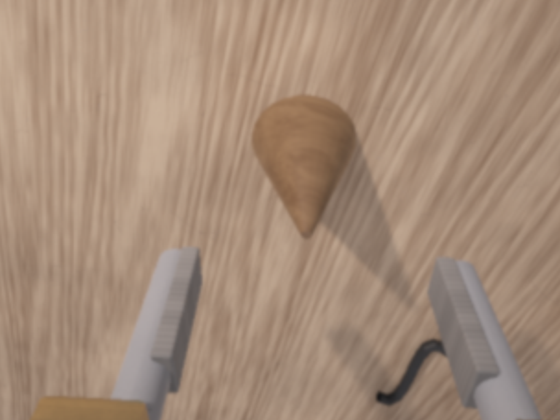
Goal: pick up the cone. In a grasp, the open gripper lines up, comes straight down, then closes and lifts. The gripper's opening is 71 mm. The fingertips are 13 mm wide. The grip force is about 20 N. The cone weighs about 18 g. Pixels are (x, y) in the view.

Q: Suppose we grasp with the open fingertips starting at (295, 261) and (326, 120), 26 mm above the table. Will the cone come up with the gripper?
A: Yes
